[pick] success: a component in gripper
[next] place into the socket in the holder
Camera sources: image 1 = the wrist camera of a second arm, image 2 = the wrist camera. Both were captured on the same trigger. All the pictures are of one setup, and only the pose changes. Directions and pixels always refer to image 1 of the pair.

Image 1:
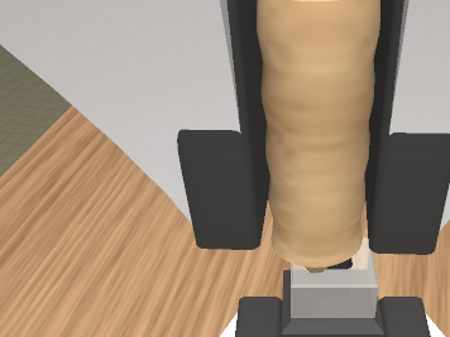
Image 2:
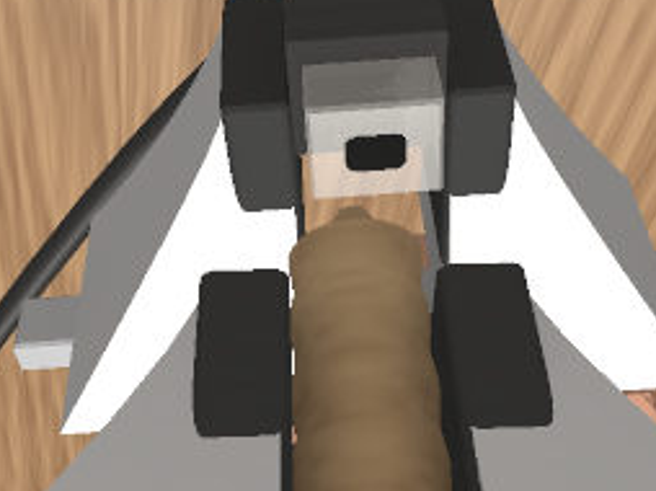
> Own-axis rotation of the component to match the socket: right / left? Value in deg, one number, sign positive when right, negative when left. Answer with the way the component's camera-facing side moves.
-5.5
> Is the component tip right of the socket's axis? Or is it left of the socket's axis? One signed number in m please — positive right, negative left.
-0.0023
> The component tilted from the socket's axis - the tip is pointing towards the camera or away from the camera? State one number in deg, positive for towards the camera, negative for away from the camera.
-3.0

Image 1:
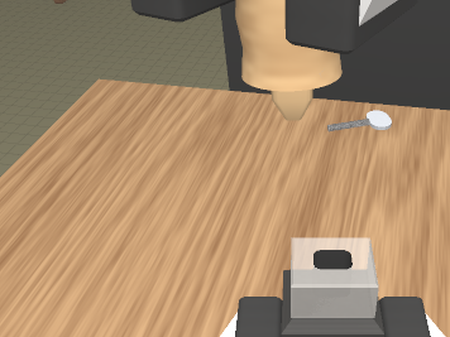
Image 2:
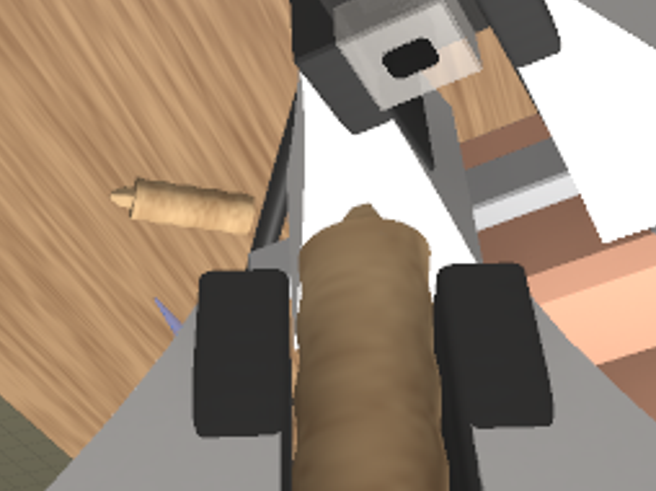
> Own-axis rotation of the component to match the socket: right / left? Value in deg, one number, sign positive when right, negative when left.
+2.1
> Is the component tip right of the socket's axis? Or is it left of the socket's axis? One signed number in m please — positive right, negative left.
-0.0060
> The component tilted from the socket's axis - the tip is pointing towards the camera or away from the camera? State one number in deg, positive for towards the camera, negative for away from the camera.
+0.1

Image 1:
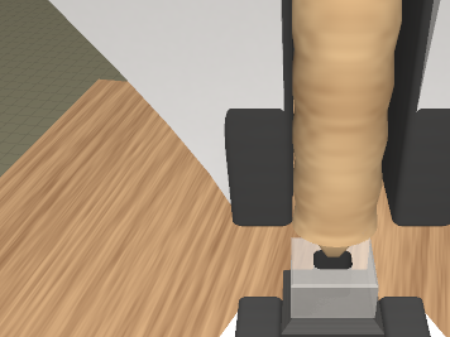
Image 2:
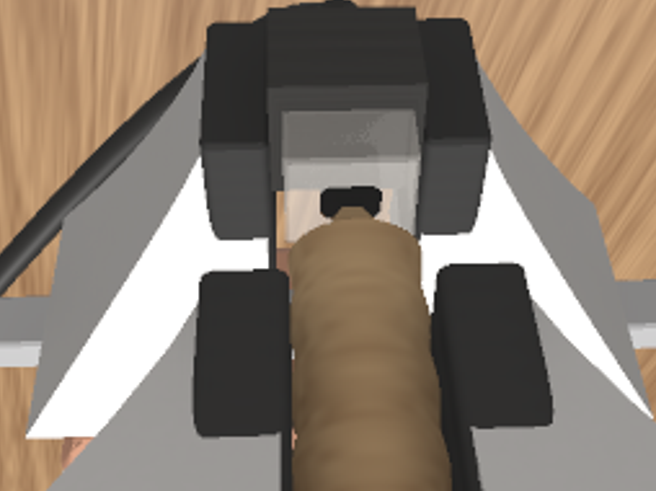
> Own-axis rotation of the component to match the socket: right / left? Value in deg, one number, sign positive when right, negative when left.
0.0
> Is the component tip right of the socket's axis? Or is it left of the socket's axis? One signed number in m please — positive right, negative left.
0.0000
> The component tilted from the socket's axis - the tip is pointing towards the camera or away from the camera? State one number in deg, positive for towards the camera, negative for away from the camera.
0.0
